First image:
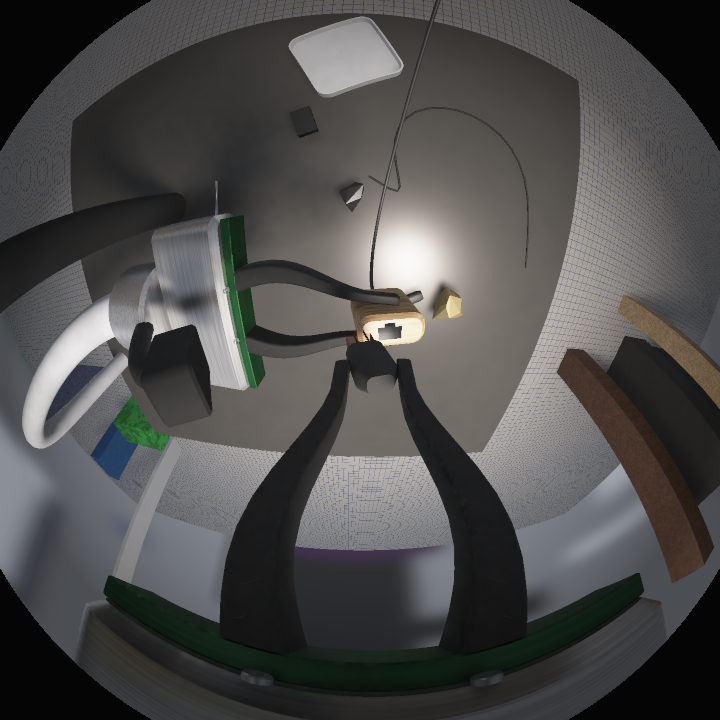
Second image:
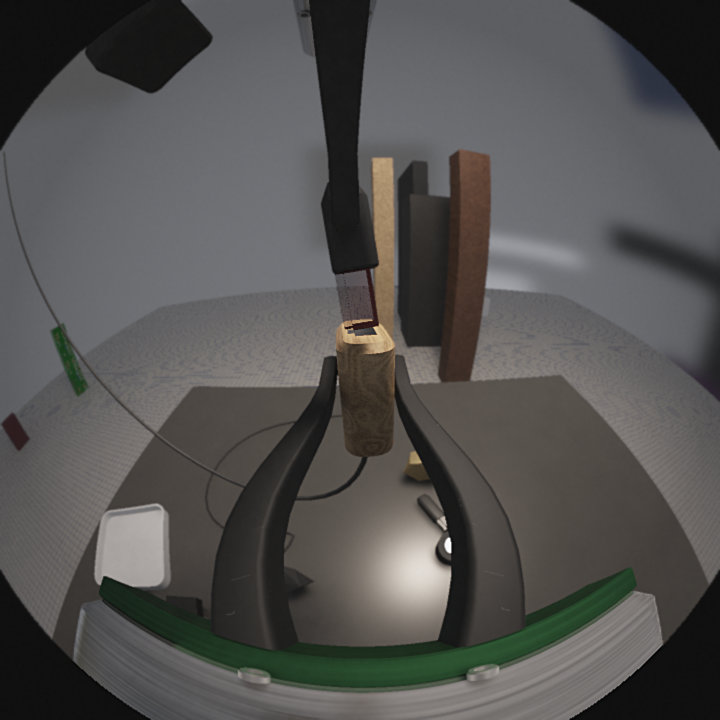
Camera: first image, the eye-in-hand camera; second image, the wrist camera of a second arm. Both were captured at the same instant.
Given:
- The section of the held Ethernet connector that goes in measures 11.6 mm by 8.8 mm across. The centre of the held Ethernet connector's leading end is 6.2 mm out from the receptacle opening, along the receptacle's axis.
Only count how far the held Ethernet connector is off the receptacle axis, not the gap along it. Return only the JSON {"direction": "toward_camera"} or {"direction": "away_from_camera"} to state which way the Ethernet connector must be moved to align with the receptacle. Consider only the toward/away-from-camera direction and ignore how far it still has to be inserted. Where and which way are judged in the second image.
{"direction": "away_from_camera"}
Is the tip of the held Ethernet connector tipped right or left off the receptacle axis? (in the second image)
right
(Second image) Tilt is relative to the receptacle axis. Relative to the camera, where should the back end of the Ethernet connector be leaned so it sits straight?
Toward the camera
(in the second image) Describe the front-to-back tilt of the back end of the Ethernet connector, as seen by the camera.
Leaning away from the camera
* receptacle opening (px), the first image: x=390, y=333
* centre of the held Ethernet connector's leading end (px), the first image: x=358, y=340
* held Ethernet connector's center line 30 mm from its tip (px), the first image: x=373, y=370
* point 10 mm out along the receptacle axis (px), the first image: x=394, y=343
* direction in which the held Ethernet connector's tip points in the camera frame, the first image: [-0.20, -0.45, 0.87]
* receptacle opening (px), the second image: x=364, y=330
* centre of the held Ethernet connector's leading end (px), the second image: x=364, y=325
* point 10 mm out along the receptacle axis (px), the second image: x=363, y=301
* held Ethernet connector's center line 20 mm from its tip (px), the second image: x=352, y=252
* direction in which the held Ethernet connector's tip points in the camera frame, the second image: [0.16, 0.94, 0.29]
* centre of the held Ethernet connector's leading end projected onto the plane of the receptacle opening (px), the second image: x=365, y=346
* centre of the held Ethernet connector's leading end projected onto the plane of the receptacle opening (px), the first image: x=356, y=334
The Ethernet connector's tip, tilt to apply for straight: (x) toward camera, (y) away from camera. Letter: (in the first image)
x
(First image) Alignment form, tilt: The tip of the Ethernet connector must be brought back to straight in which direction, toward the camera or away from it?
The tip must be brought back 5° toward the camera.
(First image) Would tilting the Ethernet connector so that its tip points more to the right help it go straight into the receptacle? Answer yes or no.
yes
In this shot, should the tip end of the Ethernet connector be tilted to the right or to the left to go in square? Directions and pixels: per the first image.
It should be tilted to the right.
